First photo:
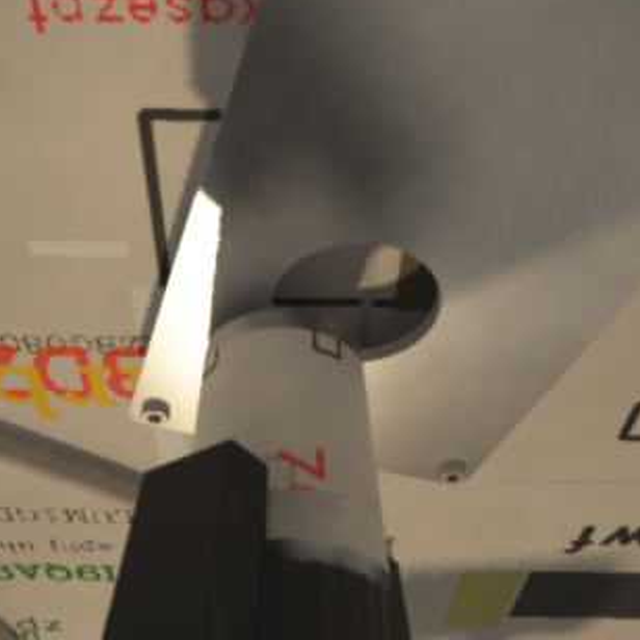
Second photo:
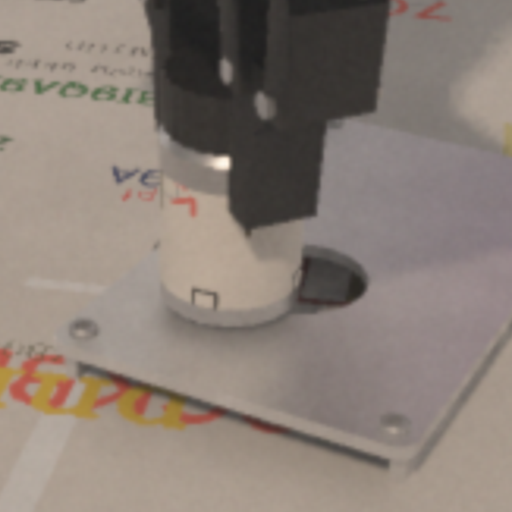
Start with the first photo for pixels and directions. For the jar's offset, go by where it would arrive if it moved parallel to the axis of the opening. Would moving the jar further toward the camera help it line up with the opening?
Yes
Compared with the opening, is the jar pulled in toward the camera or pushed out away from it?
Pushed out
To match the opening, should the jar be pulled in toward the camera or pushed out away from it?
Pulled in
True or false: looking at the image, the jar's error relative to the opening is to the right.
False
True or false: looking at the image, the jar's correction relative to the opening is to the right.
True
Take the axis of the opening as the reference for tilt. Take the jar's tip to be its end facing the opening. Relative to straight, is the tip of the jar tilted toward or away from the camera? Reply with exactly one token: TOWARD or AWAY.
TOWARD
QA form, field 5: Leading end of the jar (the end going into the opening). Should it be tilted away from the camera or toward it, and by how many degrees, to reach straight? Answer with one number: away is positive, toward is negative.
2°
